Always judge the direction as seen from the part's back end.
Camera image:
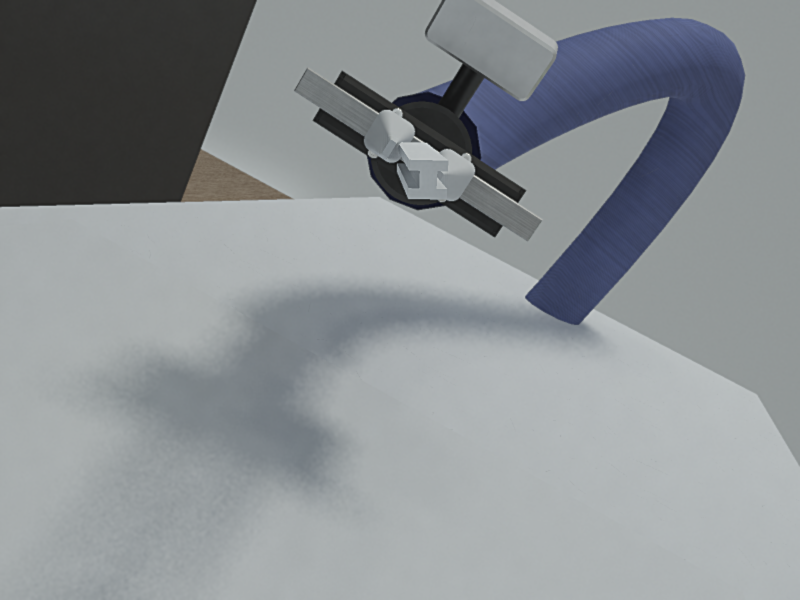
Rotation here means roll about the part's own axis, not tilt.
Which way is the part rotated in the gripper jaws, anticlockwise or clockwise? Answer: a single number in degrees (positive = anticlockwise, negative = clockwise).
-30.7
